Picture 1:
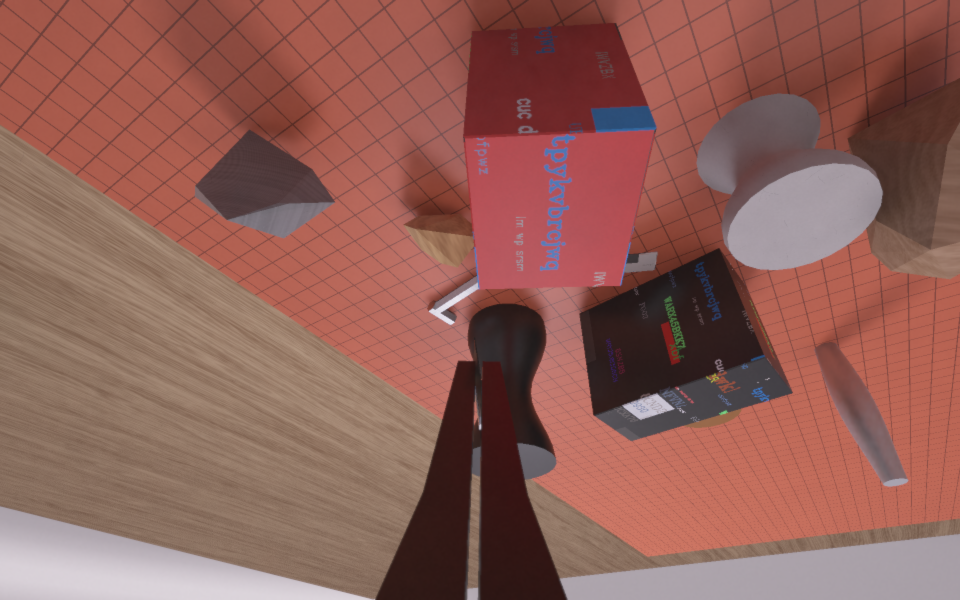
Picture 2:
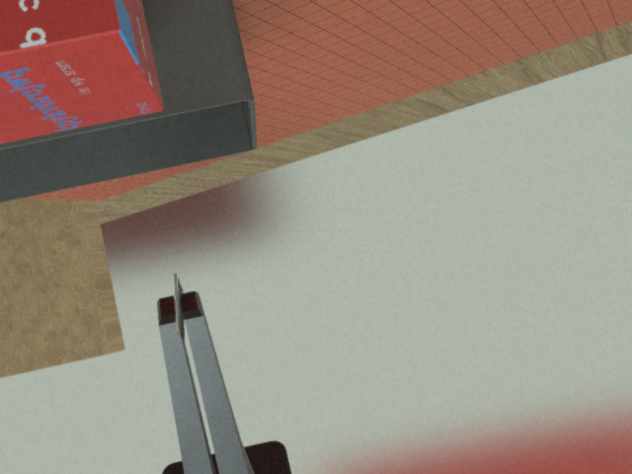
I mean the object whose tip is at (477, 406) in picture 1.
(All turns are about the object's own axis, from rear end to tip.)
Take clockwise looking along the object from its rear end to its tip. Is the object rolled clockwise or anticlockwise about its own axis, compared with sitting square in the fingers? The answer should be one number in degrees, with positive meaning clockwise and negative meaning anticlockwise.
-9
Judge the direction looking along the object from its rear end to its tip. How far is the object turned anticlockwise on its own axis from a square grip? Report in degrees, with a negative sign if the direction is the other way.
9
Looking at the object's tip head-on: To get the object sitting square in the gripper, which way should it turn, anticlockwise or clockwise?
anticlockwise
